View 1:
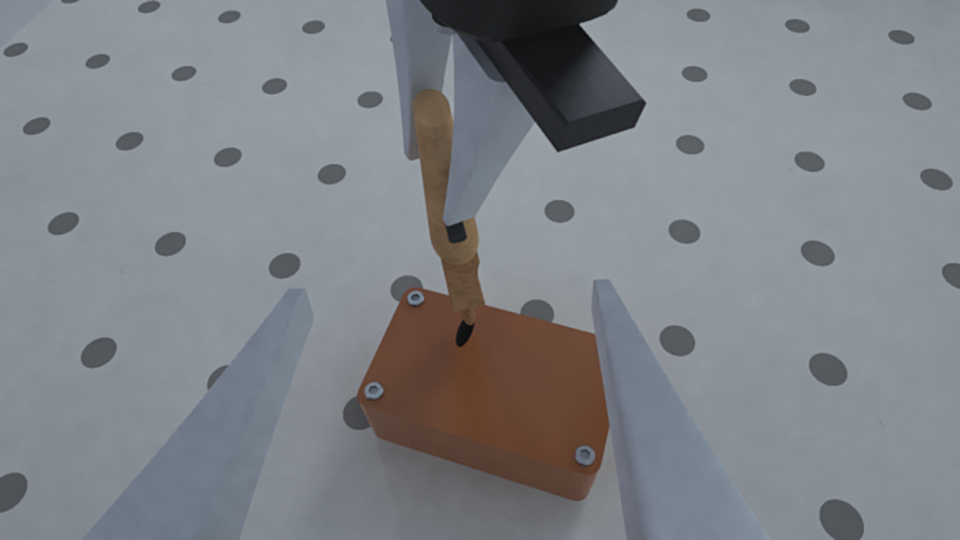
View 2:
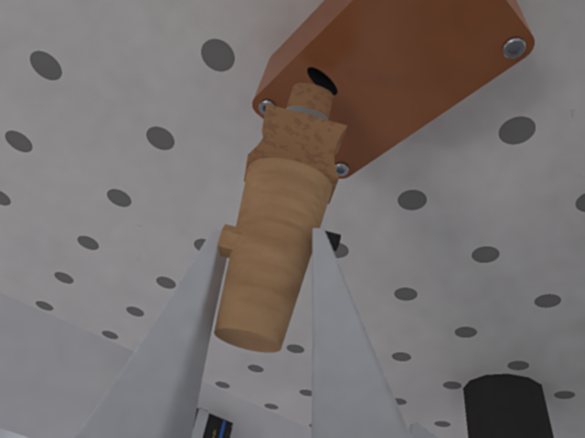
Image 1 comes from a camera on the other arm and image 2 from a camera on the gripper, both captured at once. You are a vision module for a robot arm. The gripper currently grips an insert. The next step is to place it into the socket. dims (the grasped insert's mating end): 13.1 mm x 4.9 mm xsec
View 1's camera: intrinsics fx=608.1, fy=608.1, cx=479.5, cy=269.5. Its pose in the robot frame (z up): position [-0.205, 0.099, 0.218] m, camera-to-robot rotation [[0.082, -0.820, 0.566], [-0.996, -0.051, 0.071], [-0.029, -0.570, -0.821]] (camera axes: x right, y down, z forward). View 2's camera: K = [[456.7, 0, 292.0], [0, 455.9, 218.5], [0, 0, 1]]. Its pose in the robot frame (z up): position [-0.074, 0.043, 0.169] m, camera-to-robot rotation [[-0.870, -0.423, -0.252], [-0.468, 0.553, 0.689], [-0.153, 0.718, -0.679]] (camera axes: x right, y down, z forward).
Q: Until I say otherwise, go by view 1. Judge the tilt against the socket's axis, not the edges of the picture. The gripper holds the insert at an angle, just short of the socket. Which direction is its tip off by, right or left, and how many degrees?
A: Right, 3 degrees
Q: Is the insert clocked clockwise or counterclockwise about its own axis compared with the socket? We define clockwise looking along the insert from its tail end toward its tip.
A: Counterclockwise
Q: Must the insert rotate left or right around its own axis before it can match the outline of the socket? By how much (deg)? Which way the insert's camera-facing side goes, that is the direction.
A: Left, 30°
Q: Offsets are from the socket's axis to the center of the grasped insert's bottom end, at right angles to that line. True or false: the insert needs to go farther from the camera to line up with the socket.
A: False
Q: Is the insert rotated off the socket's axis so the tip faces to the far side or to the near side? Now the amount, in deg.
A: Near side, 1°
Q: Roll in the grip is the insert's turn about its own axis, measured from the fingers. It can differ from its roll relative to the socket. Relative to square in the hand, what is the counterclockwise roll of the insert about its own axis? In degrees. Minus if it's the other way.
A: -15
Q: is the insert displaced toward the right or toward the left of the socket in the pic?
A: toward the right
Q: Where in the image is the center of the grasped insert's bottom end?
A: [467, 309]
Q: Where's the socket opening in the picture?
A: [465, 330]
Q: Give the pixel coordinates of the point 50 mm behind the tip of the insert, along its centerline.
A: [450, 214]
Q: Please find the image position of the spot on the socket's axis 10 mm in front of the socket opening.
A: [463, 316]
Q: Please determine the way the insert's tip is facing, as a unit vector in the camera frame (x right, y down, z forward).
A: [0.08, 0.57, 0.82]
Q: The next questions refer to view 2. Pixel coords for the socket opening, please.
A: [322, 81]
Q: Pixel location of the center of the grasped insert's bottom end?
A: [313, 90]
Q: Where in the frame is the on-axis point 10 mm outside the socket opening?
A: [319, 97]
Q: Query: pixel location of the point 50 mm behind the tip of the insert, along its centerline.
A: [283, 204]
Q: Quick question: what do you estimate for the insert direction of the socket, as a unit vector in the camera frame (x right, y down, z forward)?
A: [0.15, -0.72, 0.68]
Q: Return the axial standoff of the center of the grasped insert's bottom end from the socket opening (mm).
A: 10 mm
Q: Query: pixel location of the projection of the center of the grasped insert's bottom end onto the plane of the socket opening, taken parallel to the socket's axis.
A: [317, 75]
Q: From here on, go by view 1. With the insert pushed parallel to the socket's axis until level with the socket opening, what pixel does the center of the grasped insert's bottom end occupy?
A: [468, 324]
